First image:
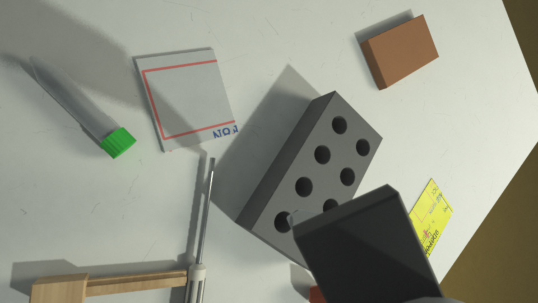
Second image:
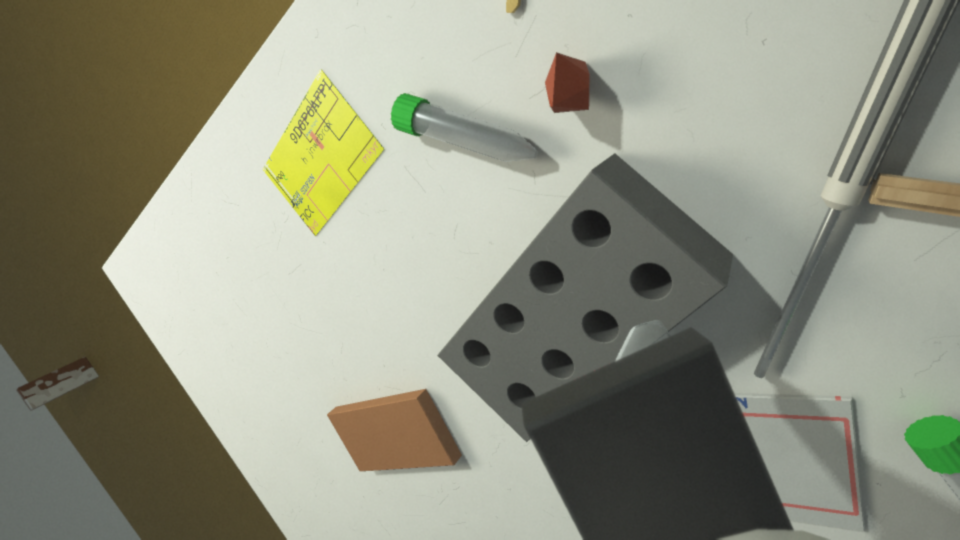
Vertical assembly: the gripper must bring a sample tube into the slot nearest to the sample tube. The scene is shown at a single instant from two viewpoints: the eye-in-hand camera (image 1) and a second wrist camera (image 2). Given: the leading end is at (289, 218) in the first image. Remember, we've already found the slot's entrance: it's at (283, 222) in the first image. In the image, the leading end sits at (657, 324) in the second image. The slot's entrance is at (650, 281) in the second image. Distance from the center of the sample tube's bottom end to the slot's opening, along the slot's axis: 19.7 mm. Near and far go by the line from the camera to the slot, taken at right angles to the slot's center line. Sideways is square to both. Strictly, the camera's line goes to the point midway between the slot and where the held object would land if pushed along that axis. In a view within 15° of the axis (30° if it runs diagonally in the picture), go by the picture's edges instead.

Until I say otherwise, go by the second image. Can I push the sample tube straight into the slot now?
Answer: No. Move the sample tube 8 mm left and 4 mm toward the camera. Then push it straight in.
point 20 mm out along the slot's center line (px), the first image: (298, 227)
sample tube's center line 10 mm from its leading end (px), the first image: (297, 220)
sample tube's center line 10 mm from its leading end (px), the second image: (651, 338)
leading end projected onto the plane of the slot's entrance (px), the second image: (667, 300)
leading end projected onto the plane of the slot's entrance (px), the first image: (275, 213)
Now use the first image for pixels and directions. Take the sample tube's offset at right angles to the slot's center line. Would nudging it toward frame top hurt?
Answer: Yes
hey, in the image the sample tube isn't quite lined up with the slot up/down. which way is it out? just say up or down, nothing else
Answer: up
